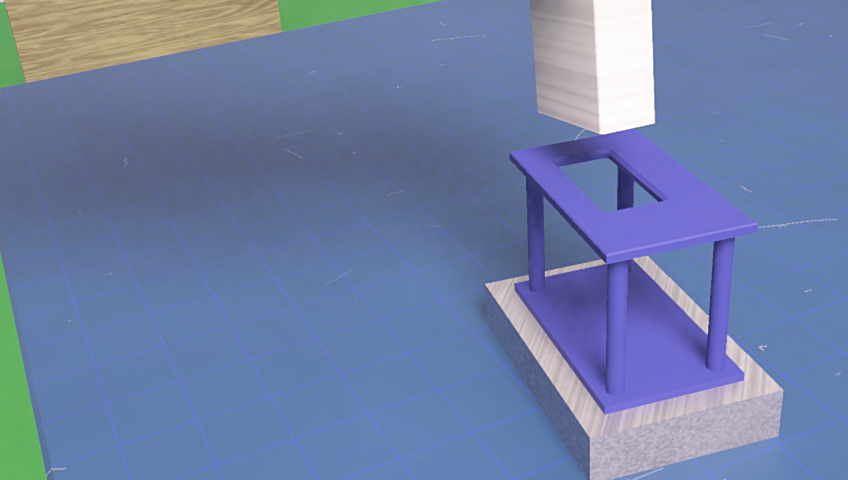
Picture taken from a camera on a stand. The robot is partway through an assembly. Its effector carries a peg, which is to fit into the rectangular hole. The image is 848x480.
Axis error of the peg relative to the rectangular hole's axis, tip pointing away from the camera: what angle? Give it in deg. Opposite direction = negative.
-8

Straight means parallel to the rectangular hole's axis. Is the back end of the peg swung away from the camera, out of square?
Yes

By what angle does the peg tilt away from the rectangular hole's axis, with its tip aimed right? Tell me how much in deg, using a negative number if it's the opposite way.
+3

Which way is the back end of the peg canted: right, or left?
It's canted left.

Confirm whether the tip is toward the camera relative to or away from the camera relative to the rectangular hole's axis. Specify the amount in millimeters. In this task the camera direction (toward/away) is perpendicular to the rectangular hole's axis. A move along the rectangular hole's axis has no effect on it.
2.9 mm away

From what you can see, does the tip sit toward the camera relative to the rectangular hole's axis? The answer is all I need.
no

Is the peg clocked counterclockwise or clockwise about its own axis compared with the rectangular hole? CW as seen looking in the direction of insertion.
counterclockwise

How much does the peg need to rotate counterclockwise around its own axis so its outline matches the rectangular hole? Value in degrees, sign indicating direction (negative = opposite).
-7

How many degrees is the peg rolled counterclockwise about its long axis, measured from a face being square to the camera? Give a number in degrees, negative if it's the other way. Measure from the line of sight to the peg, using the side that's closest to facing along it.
+30

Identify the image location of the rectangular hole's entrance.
(606, 178)

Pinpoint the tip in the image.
(593, 116)

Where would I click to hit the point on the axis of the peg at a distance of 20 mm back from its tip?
(589, 41)

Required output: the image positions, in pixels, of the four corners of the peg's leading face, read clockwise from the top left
(536, 111), (586, 101), (656, 122), (601, 134)

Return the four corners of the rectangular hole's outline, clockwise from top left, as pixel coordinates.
(553, 159), (607, 149), (665, 198), (605, 210)

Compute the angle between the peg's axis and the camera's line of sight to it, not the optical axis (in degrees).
76

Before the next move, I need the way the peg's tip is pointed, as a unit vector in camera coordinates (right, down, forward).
[0.10, 0.94, 0.33]

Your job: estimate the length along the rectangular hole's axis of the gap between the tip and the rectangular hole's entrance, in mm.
16.7

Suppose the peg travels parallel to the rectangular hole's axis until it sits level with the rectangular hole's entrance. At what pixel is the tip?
(593, 173)

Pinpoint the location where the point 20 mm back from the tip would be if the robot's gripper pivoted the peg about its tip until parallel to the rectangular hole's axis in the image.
(593, 44)

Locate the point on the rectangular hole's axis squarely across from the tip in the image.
(607, 120)
